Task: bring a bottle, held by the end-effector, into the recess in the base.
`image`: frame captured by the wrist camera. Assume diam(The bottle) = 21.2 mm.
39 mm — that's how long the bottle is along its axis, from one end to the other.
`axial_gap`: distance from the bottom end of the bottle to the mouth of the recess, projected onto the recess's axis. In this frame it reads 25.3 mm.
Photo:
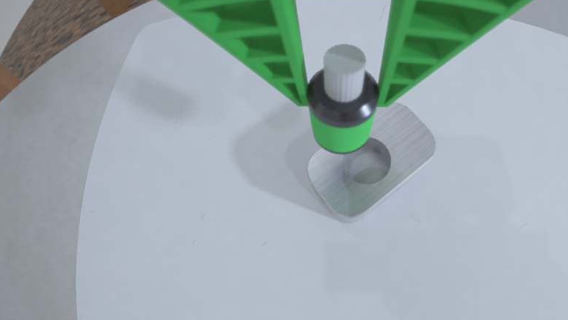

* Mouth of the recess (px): (366, 159)
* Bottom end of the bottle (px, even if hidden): (341, 130)
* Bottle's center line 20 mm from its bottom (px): (342, 100)
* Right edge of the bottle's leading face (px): (364, 133)
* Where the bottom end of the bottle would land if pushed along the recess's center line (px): (341, 154)

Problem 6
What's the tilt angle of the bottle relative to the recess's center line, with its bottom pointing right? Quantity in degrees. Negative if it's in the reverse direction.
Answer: -1

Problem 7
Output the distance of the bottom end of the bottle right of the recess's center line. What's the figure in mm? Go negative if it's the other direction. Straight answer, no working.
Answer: -12

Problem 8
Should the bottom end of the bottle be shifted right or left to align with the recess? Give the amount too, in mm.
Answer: 12 mm right

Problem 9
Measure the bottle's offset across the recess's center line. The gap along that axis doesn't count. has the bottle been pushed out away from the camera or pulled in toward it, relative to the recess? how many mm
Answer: pushed out away from the camera, 1 mm

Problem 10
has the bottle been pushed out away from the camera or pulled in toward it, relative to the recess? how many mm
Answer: pushed out away from the camera, 1 mm

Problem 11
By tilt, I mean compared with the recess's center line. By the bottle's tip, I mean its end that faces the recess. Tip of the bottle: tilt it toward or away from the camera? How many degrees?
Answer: Away, 2°
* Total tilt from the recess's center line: 2°
